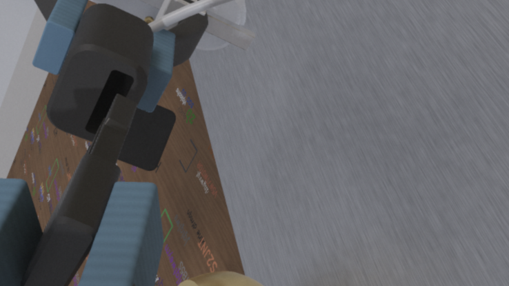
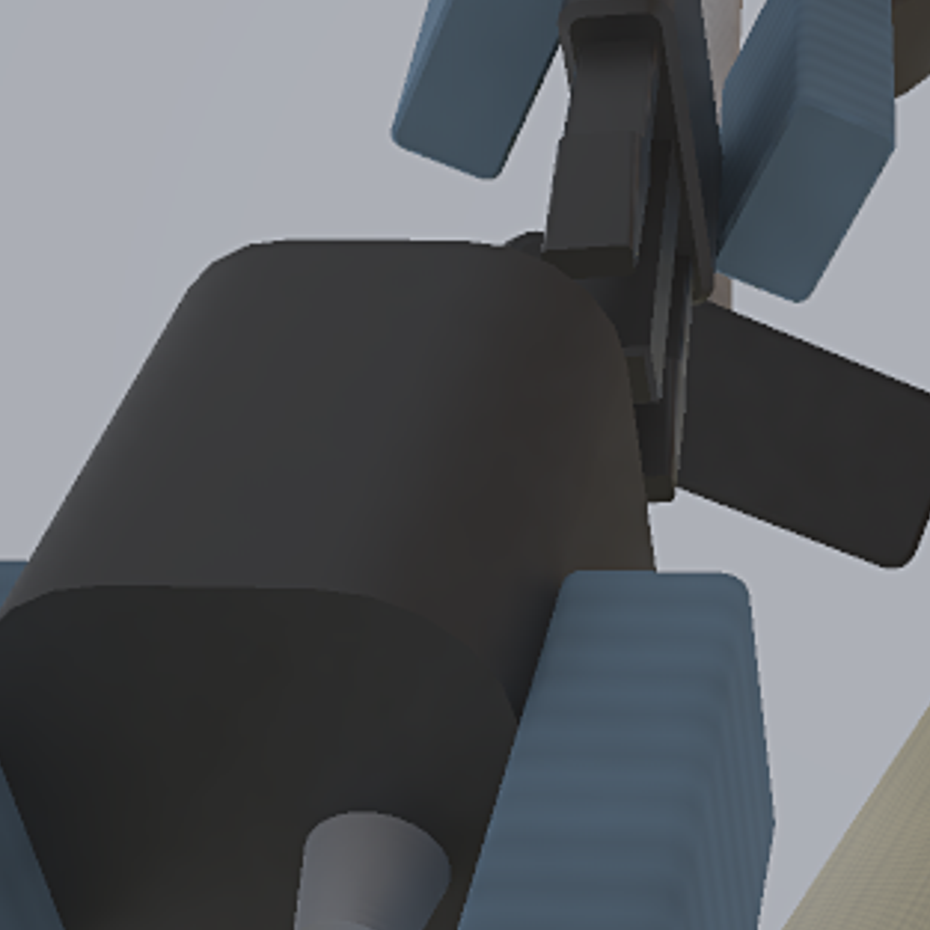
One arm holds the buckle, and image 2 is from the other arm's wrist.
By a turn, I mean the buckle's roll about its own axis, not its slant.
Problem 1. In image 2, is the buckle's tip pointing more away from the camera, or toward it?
Toward

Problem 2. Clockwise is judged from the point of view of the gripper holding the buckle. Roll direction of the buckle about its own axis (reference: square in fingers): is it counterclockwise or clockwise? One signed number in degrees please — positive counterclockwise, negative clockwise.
-31

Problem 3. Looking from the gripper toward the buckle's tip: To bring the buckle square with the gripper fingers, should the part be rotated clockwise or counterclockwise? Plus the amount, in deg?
31° counterclockwise
